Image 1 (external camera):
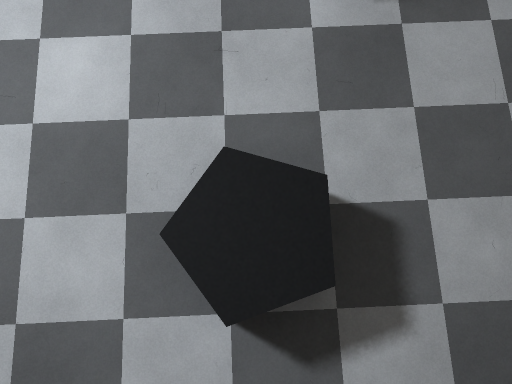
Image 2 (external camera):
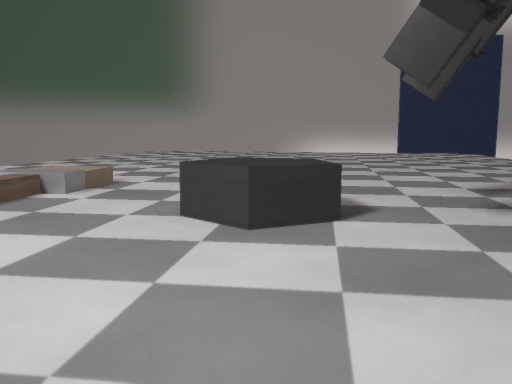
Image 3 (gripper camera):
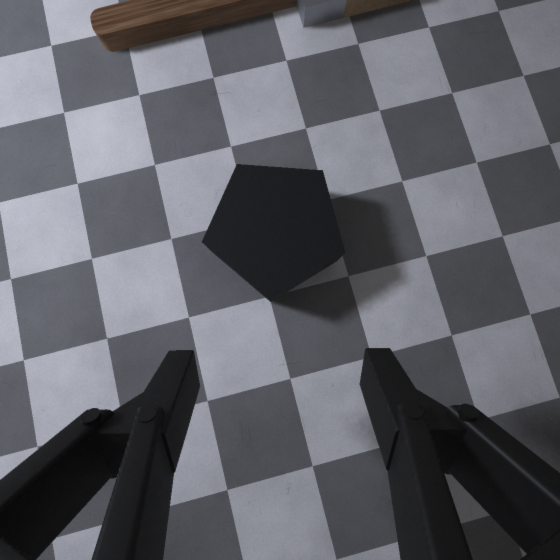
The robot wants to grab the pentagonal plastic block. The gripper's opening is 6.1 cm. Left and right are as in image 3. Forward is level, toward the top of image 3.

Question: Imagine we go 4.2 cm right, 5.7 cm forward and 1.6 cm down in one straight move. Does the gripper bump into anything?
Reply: No.
